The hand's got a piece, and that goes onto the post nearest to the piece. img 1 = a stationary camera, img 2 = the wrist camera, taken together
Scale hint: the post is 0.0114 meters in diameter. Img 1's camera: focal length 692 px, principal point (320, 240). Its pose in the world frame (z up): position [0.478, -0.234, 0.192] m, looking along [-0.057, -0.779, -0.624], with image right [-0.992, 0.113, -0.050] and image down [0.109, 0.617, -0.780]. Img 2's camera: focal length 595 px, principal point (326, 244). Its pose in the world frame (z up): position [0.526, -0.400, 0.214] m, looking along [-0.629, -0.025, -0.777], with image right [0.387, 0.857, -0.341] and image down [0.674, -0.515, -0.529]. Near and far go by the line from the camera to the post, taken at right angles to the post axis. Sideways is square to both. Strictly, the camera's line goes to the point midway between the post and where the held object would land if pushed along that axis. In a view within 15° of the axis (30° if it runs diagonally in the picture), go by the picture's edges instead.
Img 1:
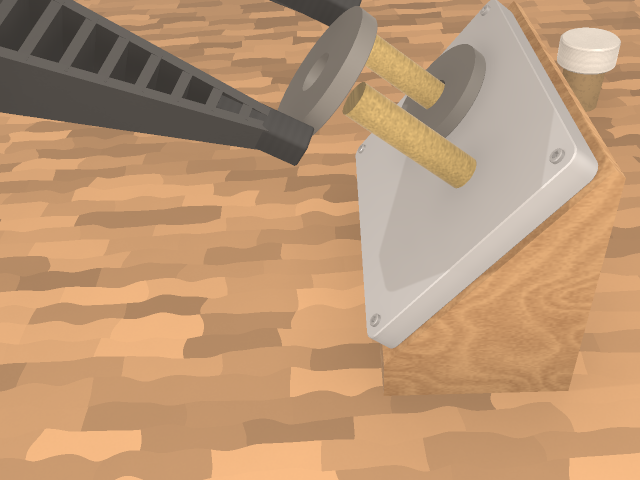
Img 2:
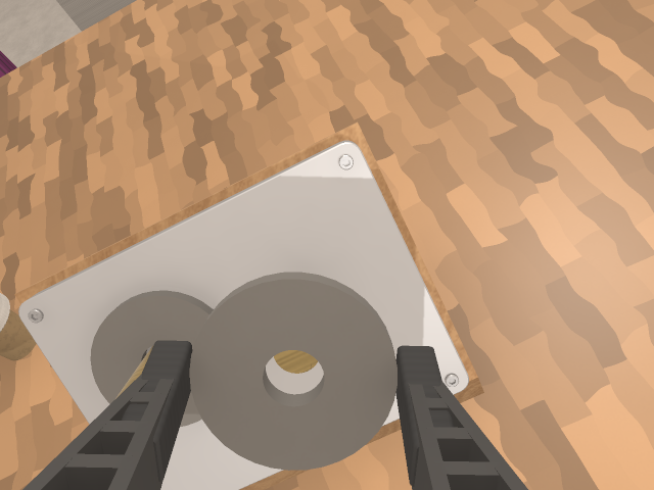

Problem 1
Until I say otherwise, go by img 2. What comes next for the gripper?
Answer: It's lined up and straight, so guide it straight on.
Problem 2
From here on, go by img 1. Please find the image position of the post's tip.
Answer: (354, 98)
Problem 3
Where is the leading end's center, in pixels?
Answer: (330, 81)
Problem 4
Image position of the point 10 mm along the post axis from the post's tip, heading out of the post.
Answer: (327, 80)
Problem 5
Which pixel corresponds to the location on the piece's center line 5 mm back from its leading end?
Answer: (317, 72)
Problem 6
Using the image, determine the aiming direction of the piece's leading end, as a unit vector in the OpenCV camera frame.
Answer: [0.80, 0.47, 0.36]
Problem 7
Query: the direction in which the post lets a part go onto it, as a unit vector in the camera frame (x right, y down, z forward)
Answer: [0.81, 0.46, 0.37]
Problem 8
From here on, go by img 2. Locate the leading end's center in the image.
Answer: (295, 367)
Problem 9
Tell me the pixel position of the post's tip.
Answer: (296, 351)
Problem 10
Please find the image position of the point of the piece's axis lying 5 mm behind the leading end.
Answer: (293, 377)
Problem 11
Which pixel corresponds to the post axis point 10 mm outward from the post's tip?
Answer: (294, 369)
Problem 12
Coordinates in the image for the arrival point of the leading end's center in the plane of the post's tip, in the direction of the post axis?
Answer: (296, 351)
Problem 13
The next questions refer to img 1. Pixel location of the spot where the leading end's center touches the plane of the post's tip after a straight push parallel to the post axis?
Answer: (354, 98)
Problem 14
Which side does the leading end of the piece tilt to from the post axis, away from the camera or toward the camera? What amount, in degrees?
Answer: 0.4° toward
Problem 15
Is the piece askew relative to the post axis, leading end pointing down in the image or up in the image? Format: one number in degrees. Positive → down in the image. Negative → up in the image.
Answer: 0.4
